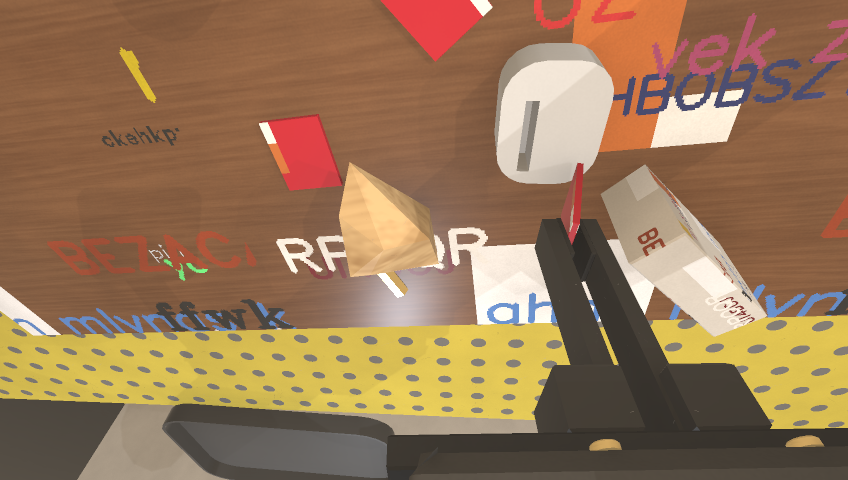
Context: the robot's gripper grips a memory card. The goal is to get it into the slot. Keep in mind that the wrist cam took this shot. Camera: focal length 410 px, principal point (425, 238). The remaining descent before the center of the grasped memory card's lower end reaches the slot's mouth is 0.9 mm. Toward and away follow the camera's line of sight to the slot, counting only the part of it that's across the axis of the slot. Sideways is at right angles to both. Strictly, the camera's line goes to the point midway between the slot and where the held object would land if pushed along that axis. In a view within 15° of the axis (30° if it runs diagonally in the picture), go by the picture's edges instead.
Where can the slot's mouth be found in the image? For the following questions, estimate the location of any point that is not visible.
(527, 138)

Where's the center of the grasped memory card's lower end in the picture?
(571, 190)

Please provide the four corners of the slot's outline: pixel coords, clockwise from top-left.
(526, 101), (540, 101), (528, 171), (516, 171)

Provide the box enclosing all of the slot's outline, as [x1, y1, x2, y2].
[516, 101, 540, 171]

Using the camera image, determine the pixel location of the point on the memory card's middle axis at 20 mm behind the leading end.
(568, 226)

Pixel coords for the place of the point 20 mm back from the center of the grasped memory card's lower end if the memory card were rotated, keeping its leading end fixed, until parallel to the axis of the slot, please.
(583, 225)

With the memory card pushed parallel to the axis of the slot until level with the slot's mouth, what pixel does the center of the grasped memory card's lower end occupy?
(571, 188)

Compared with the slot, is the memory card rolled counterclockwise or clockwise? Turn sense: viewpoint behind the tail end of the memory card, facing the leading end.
clockwise

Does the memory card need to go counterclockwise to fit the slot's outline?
Yes

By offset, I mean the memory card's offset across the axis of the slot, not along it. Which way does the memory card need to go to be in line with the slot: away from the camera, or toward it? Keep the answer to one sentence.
It needs to go toward the camera.

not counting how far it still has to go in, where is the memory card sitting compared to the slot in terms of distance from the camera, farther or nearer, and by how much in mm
farther, 25.8 mm

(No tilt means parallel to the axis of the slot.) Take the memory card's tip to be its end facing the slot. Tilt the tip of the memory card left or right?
Left
